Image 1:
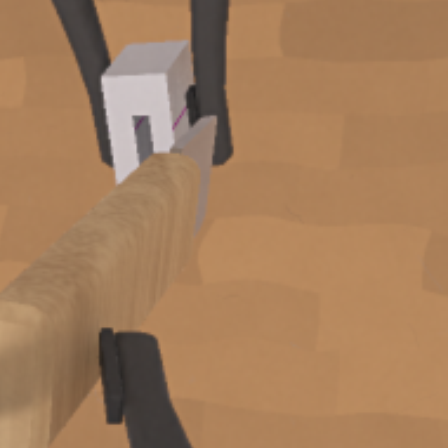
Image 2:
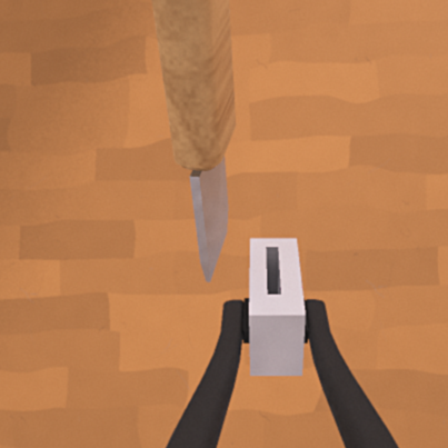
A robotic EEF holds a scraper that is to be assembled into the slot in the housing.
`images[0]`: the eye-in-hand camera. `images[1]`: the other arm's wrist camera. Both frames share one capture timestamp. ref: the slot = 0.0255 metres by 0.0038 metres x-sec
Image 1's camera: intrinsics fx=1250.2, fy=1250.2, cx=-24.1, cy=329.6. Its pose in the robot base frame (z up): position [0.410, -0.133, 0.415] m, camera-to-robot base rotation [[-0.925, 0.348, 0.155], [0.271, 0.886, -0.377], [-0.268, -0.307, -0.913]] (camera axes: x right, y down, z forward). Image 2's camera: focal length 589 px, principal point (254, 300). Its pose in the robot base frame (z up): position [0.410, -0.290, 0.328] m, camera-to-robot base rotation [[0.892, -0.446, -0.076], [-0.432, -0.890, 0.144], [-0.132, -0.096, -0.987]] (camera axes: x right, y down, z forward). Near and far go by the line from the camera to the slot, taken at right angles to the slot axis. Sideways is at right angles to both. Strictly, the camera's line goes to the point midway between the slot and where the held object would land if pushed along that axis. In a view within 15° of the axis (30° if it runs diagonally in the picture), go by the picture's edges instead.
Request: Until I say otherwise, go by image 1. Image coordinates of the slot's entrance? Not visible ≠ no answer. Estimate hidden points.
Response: (147, 169)
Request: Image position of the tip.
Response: (208, 165)
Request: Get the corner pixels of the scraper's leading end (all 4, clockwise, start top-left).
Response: (212, 115), (217, 116), (205, 214), (200, 213)
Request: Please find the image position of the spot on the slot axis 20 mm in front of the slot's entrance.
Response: (123, 208)
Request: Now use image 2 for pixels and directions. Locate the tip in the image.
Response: (217, 255)
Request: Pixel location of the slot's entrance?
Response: (273, 269)
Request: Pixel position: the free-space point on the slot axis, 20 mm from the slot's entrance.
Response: (273, 206)
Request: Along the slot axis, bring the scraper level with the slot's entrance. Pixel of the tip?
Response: (218, 276)
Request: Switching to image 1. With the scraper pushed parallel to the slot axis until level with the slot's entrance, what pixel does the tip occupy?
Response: (215, 152)
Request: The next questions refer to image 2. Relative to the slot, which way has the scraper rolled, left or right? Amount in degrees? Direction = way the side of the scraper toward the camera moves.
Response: 10 degrees left
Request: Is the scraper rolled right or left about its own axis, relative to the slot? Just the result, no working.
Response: left
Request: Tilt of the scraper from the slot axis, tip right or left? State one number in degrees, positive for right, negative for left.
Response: 1
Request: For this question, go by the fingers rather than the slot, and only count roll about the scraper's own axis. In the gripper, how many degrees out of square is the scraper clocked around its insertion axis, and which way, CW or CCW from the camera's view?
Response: 3° CW
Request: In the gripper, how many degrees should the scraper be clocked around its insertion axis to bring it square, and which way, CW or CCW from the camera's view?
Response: 3° CCW
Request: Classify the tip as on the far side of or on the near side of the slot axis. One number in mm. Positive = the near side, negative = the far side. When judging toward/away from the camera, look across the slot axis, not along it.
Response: 3
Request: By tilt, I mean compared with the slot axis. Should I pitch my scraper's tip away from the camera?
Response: No.
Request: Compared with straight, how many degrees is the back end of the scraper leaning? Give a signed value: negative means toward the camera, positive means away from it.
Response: -10°
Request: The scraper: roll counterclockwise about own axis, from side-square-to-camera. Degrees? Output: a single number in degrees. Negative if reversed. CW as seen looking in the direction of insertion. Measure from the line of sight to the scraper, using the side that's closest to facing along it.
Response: -16
